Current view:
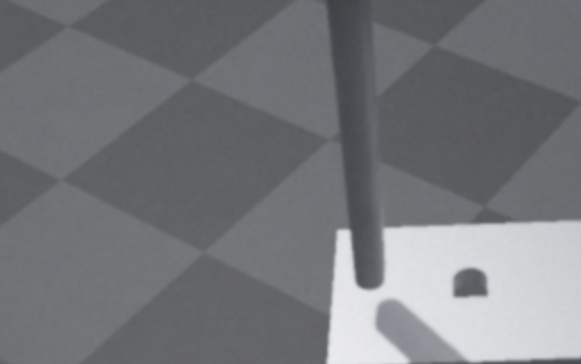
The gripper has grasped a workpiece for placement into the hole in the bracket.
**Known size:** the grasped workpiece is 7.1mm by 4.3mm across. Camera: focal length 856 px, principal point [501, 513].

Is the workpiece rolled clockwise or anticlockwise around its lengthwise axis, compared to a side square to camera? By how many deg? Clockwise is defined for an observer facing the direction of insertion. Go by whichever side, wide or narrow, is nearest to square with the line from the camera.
Clockwise, 6 degrees

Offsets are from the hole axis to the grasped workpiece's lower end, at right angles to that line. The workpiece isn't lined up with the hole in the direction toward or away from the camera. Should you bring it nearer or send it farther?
Farther

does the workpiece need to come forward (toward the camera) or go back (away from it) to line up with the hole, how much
back, 0.8 mm

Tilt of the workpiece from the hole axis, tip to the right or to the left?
Left

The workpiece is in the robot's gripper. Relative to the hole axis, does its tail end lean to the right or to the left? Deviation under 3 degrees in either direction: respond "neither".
Right
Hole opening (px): [470, 287]
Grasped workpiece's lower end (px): [370, 272]
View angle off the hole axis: 45 degrees
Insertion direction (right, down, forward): [0.01, 0.50, 0.87]
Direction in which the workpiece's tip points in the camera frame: [-0.08, 0.49, 0.87]
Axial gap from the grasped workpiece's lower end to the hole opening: 5.7 mm
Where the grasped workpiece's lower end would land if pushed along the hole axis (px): [375, 301]
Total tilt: 5 degrees
